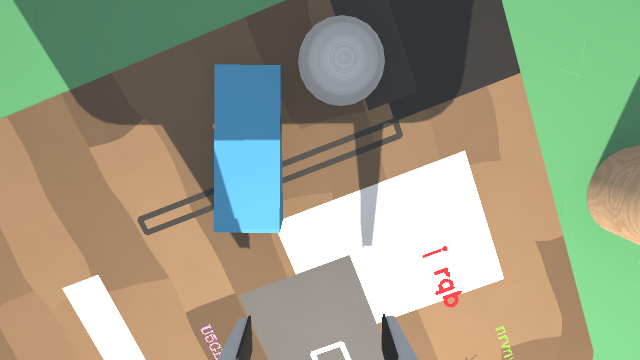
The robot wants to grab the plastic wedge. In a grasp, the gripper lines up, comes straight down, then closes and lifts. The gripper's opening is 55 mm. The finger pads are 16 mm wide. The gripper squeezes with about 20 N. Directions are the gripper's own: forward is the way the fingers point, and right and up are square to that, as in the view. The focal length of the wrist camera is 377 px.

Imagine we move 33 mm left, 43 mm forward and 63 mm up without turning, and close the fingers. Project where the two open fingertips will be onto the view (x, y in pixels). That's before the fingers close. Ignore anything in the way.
(194, 168) and (304, 167)

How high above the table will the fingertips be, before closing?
6 mm

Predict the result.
It's held firmly, and lifts cleanly.

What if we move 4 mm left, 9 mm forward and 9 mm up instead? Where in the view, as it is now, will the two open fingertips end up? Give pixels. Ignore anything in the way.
(245, 301) and (369, 300)

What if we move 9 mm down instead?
(252, 352) and (381, 350)
